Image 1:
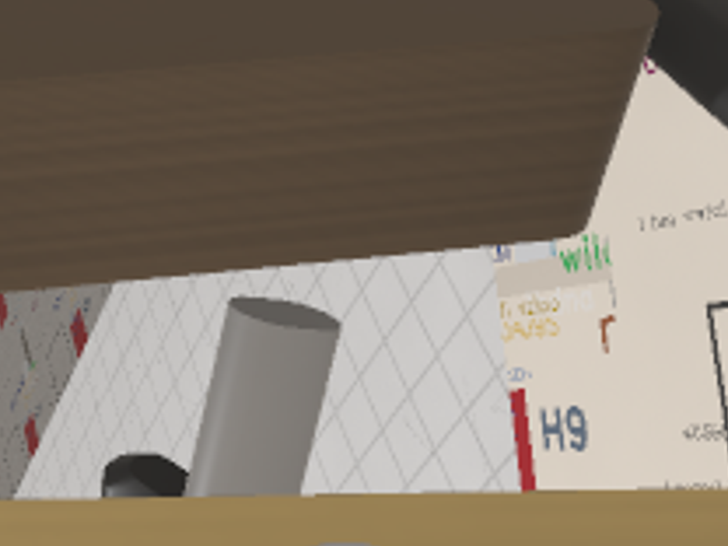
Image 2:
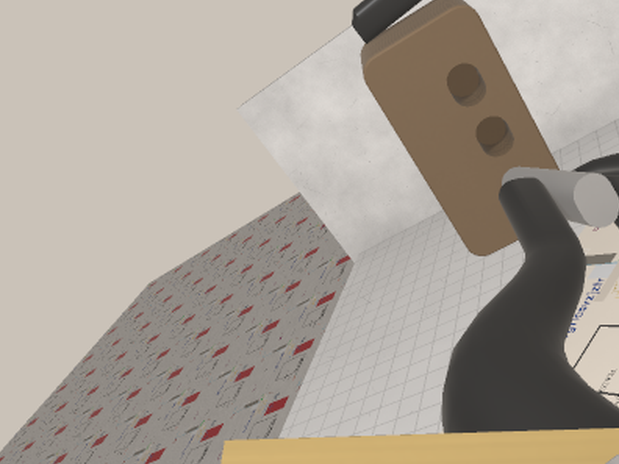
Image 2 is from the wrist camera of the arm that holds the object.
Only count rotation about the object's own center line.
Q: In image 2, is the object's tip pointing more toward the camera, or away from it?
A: Away

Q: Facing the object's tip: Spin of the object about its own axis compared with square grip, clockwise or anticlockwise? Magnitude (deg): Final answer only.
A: 31 degrees clockwise
